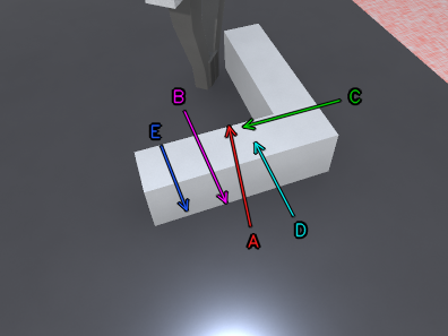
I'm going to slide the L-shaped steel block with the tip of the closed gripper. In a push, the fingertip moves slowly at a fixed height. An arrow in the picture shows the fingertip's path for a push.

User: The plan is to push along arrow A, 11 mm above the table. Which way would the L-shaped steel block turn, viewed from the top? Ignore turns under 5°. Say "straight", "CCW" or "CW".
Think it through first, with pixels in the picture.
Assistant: The push goes from [250, 226] to [229, 126].
In the picture, it goes mostly up.
The center of mass is at [251, 122]. Projected to the push's height, it's at [250, 129].
The push's line passes left of the center of mass.
Pushing up, left of the center of mass, turns it clockwise.
Answer: CW
